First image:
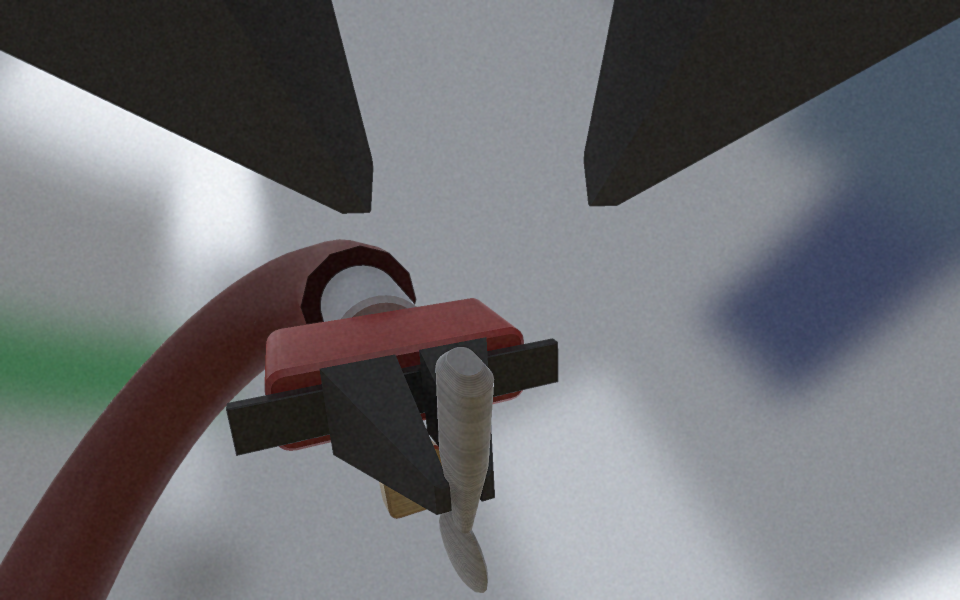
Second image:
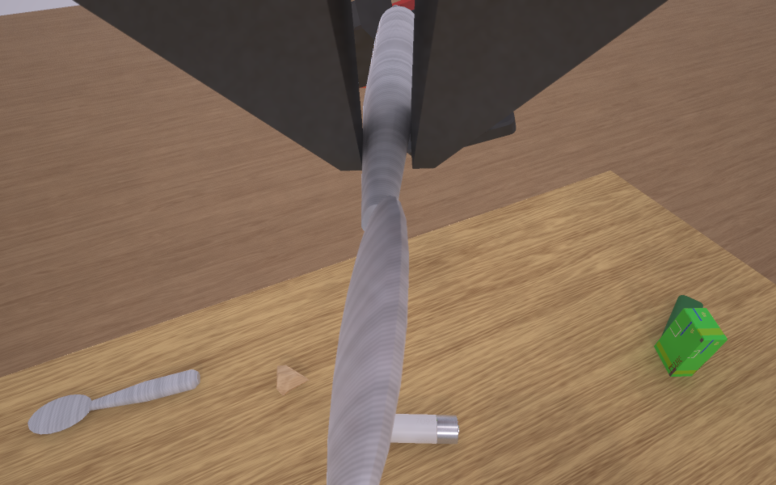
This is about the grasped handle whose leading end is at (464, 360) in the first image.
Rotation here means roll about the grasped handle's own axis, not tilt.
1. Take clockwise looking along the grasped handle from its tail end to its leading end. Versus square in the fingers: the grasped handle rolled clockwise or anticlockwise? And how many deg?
17 deg clockwise
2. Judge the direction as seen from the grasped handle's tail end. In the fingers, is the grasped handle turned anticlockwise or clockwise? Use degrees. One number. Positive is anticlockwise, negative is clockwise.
-17
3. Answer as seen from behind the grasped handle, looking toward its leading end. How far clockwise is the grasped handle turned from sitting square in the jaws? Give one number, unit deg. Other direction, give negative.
17
